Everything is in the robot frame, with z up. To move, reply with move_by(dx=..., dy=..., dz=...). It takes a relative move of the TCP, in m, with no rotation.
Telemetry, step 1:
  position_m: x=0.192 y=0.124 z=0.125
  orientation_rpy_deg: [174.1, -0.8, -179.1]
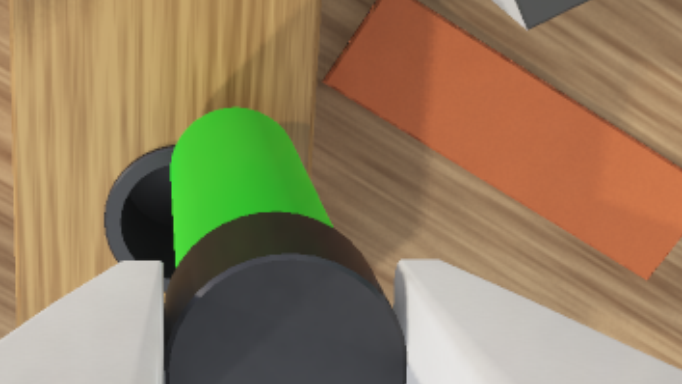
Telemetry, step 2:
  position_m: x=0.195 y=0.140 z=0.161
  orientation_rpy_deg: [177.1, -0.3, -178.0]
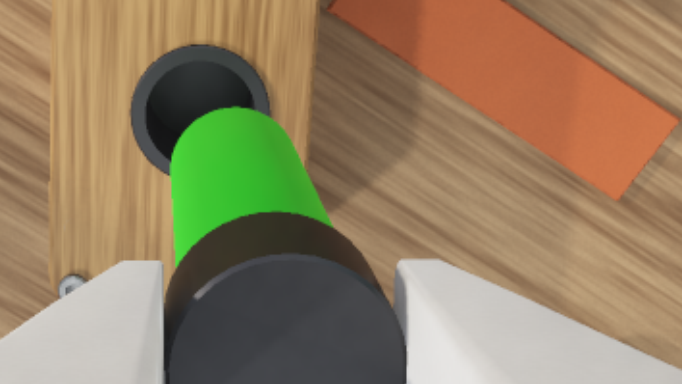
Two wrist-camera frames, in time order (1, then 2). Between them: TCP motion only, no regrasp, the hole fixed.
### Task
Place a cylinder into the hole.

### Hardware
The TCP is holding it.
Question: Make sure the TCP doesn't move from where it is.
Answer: move_by(dx=0.000, dy=0.000, dz=0.000)
